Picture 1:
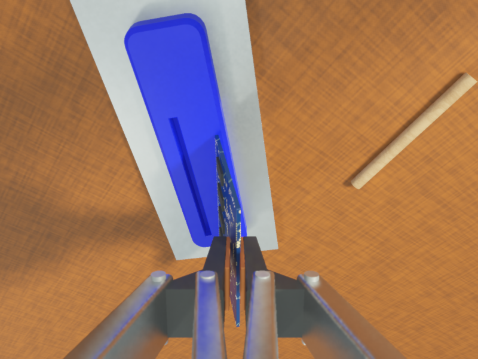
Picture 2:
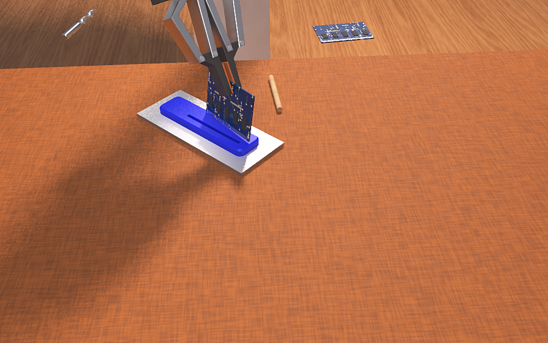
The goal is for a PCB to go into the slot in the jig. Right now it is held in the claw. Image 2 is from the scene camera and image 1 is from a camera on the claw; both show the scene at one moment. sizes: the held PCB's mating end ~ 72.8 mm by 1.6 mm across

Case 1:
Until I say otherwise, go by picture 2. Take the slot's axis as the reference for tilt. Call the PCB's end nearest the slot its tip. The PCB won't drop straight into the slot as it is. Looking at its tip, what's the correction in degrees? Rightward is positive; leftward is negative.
+8°

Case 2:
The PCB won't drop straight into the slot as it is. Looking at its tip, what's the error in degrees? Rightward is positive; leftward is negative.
-8°

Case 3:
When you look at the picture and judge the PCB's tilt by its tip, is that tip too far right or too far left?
The tip is too far left.

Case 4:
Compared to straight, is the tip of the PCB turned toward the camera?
Yes

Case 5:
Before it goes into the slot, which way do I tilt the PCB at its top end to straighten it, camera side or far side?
Camera side

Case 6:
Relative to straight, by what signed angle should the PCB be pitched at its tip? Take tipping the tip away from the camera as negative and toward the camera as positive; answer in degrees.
-7°

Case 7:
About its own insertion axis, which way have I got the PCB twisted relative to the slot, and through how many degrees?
Clockwise, through 9 degrees.

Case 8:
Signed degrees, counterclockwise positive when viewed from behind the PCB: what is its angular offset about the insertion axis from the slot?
-9

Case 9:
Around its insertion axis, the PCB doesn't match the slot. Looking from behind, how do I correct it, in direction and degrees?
Counter-clockwise by 9°

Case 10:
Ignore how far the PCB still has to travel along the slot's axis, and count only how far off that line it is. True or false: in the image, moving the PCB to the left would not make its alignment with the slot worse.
True
